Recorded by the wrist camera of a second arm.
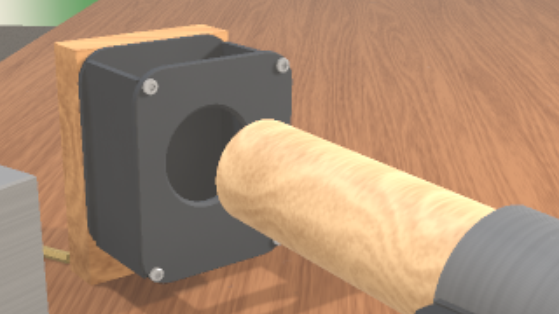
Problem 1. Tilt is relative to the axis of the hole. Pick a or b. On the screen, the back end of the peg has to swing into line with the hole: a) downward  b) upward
b
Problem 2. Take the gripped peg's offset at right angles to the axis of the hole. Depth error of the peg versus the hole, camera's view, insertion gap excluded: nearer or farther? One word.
nearer
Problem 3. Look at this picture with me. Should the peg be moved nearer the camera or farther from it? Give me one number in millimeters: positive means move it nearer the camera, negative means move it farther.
-26.8 mm
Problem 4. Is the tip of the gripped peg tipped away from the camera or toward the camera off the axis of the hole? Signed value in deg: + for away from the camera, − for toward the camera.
1
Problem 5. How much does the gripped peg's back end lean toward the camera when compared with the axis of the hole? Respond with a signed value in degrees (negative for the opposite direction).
1
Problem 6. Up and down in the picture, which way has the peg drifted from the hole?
Up
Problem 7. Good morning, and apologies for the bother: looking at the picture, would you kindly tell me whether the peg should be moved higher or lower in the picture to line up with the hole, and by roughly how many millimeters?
Lower, by 2.3 mm
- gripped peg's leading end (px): (260, 171)
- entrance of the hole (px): (209, 156)
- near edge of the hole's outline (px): (172, 140)
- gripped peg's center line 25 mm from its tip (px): (314, 197)
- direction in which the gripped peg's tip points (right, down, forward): [-0.56, -0.34, 0.76]
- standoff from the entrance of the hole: 5.84 cm
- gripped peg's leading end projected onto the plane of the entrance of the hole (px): (155, 125)
